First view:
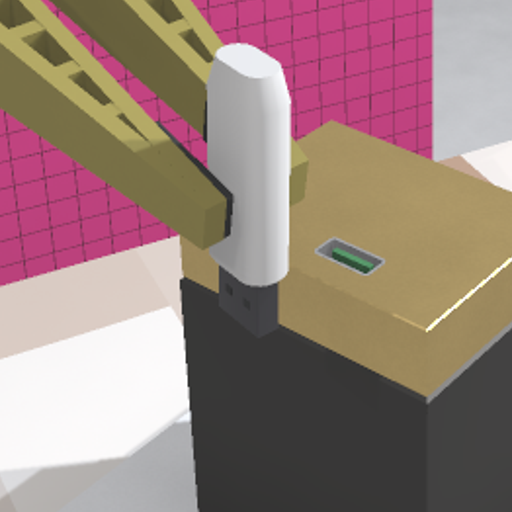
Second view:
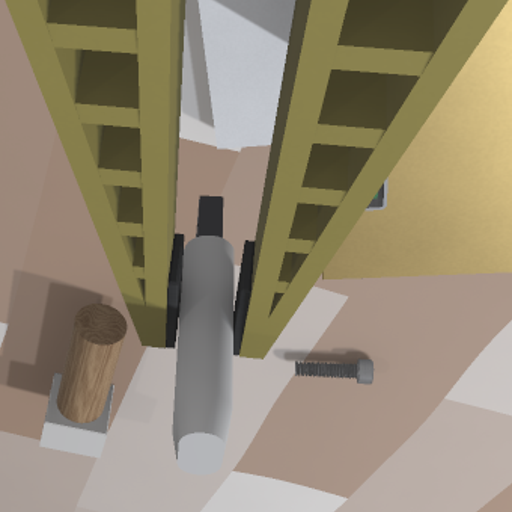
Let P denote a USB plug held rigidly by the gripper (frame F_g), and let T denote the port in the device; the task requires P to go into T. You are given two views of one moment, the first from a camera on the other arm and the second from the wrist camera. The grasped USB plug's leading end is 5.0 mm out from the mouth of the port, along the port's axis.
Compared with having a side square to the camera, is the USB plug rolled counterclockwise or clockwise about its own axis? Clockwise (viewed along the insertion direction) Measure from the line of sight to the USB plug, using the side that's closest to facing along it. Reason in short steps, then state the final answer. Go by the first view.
Across its tip, its midline runs from [237, 322] to [258, 312]
Square to the camera, that would run from [235, 318] to [261, 316]
So it's rolled about 36° counterclockwise
=> Counterclockwise

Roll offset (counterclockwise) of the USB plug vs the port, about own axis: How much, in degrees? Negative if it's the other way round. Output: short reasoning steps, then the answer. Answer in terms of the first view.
Across its tip, its midline runs from [237, 322] to [258, 312]
Matched to the port, that would run from [239, 323] to [257, 311]
So it's rolled about 10° clockwise
=> -10

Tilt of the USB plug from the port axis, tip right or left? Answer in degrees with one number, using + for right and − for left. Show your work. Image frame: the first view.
Tip at [248, 317]
50 mm back along its center line: [248, 71]
If it were straight, that would be at [233, 69]
The difference has a component of 14.5 px right
At about 6.21 px/mm, that's 14.5 / 6.21 = 2.3 mm
Its rear end leans asin(2.3 / 50) = 3° that way, so its tip points left
=> -3

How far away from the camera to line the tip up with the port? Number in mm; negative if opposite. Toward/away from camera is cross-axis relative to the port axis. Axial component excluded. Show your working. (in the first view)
The first view: tip at [248, 317], port at [349, 256]
The second view: tip at [209, 217], port at [369, 182]
Let g be the gap along the axis, d the offset away from the first view's camera, and s the offset to the right in the first view
s ≈ -19.1 mm
In the first view it looks -9.8 mm out along the axis: 0.82 g + 0.58 d + 0.02 s = -9.8
In the second view it looks 3.0 mm out along the axis: 0.65 g - 0.47 d + 0.59 s = 3.0
Solving: g = 5.0 mm, d = -23.4 mm
=> 23.4

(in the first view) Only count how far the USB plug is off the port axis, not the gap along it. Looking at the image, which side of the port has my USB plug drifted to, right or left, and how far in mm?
Left, 19.1 mm

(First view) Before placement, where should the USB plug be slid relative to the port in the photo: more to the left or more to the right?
It should be slid more to the right.

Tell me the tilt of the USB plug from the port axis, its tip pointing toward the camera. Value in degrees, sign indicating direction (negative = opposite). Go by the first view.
-1

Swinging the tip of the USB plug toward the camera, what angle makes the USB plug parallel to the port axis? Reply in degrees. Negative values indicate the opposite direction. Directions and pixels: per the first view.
1

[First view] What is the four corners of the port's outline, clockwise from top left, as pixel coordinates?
[316, 251], [333, 238], [383, 261], [366, 274]

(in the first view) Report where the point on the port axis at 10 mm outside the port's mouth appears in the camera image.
[348, 213]

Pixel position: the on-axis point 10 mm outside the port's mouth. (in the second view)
[372, 218]

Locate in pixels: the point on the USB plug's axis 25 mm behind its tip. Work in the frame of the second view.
[205, 319]

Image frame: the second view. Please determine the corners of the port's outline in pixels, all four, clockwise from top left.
[355, 156], [385, 154], [383, 207], [355, 208]

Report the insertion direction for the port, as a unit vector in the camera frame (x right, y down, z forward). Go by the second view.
[0.12, -0.75, 0.65]

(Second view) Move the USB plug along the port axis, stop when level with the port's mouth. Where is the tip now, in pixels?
[210, 200]

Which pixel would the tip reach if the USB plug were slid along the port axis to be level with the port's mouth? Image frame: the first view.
[249, 340]

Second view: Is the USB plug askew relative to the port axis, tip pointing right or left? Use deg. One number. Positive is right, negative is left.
-1

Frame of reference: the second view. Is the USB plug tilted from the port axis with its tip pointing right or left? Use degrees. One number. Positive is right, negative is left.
-1

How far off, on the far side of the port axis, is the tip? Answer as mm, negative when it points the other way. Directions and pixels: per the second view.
3.4

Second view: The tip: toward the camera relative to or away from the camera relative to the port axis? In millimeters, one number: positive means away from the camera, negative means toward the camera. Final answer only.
3.4
